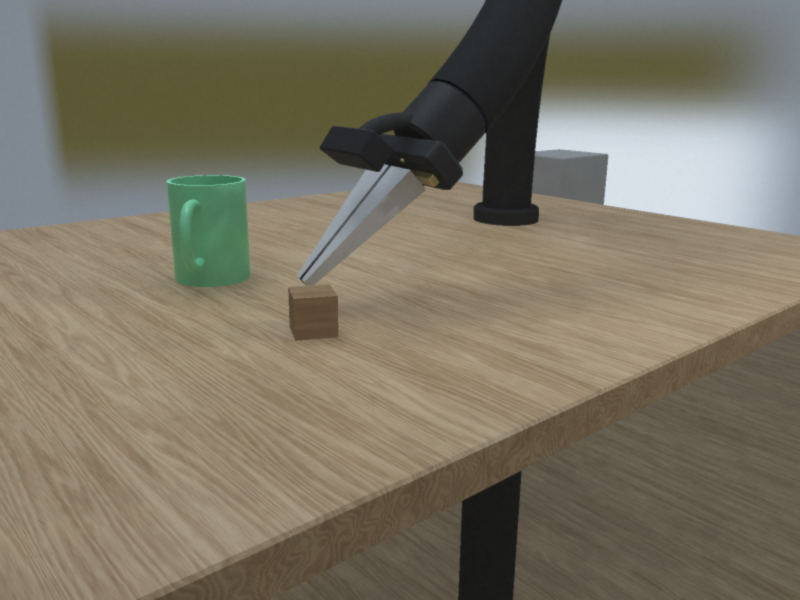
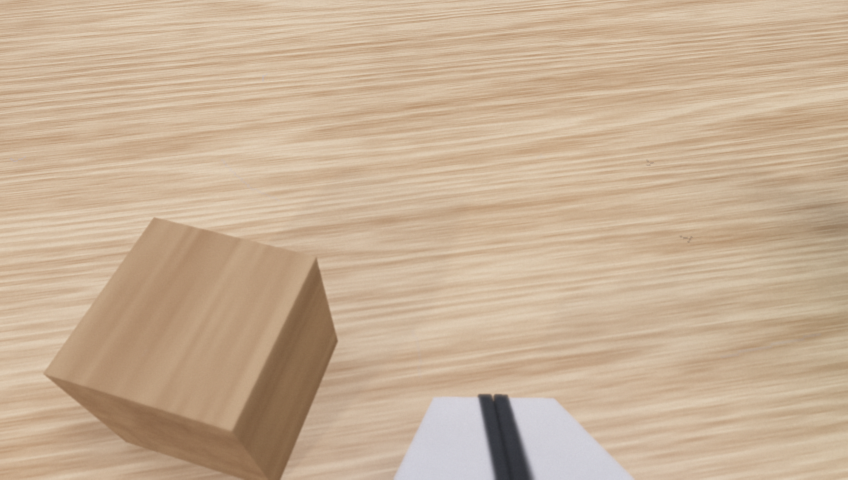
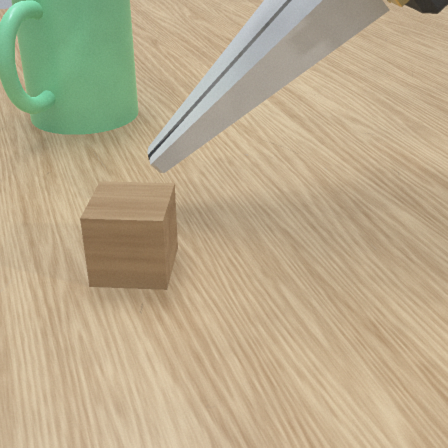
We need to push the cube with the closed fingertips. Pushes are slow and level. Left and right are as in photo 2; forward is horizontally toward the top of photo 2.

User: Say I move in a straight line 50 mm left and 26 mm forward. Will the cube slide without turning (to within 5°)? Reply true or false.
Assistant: false
